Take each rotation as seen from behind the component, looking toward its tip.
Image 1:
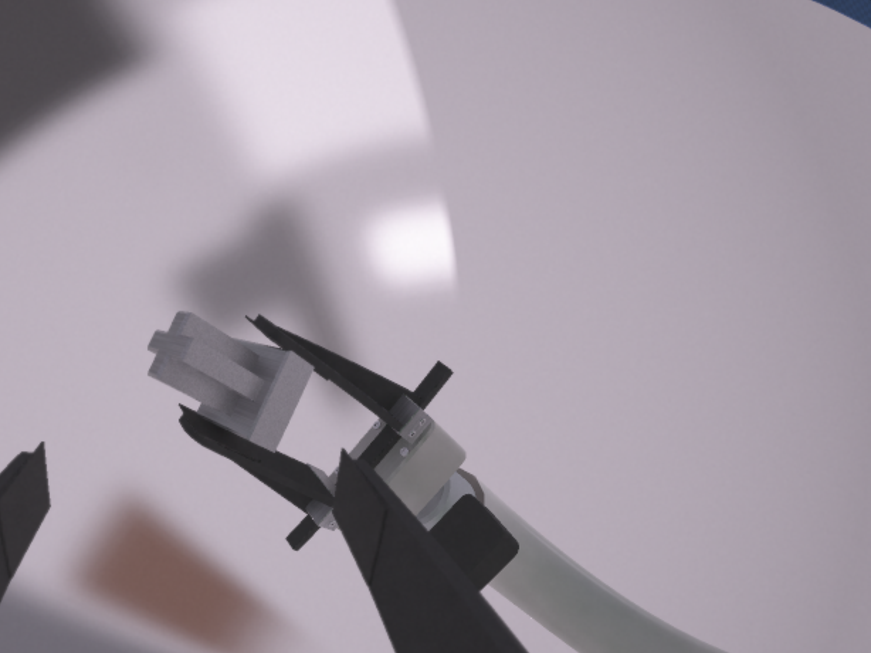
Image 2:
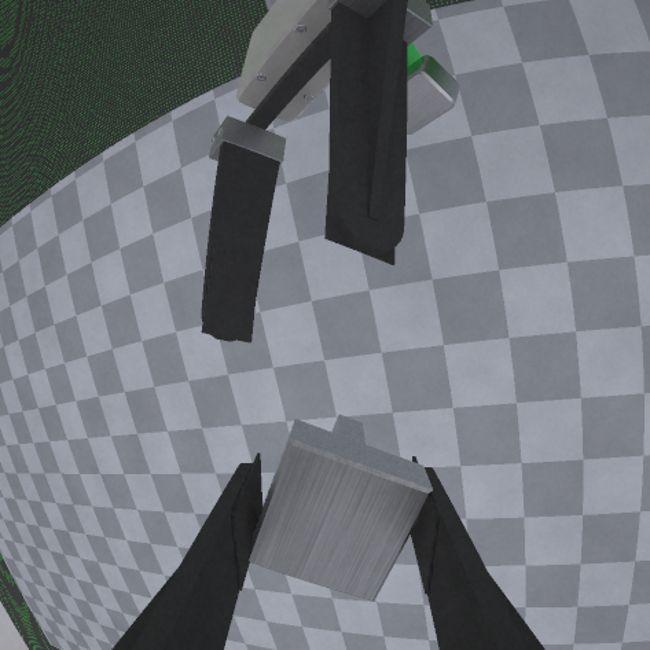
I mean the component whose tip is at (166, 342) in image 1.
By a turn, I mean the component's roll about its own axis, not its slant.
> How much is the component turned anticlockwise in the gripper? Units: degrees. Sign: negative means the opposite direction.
-20
